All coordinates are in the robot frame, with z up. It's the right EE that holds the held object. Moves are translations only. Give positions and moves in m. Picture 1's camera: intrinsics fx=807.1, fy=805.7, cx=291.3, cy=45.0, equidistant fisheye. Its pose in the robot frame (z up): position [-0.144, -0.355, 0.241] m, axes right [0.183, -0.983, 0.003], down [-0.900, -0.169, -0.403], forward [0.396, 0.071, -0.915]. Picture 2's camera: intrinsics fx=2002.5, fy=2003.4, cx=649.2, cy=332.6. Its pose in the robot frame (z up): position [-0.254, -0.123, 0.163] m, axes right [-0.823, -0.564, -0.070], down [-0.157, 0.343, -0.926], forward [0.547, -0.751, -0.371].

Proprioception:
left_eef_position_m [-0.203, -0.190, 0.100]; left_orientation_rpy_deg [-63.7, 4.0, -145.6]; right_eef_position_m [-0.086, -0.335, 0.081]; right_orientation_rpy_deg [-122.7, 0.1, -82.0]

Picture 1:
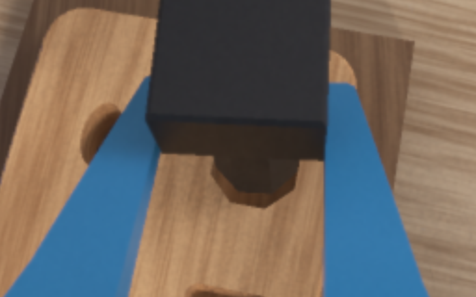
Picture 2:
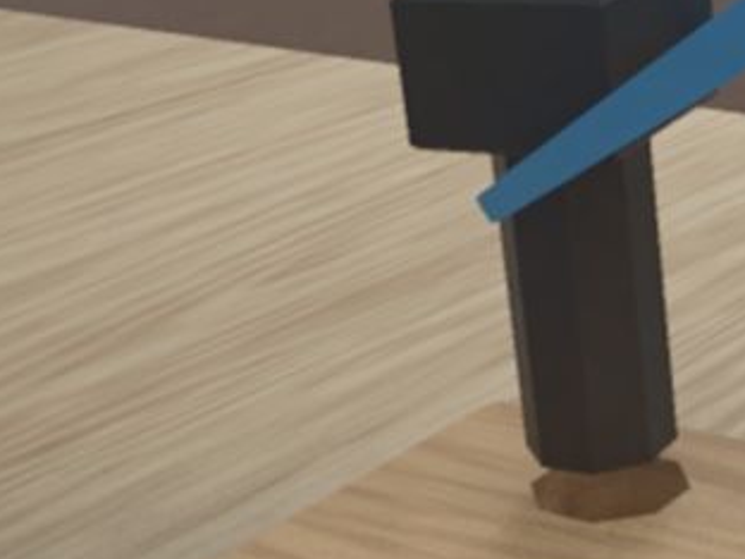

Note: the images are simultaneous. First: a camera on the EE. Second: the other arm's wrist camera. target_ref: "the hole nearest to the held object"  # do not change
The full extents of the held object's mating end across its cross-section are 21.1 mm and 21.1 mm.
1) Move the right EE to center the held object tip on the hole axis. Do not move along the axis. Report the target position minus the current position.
[-0.001, 0.001, 0.000]
